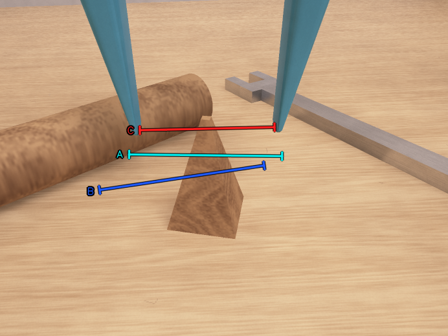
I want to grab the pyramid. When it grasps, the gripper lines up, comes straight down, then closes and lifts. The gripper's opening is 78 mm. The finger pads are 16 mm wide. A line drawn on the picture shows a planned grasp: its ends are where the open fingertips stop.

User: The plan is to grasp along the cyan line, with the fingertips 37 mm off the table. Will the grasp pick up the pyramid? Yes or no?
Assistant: Yes
